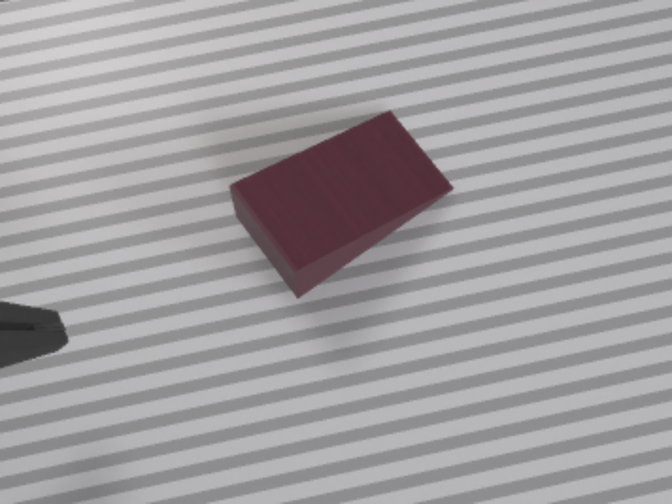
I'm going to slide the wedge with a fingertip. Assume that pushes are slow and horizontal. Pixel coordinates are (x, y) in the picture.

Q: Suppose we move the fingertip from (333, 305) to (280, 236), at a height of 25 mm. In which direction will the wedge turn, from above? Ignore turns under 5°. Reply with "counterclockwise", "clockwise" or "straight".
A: clockwise
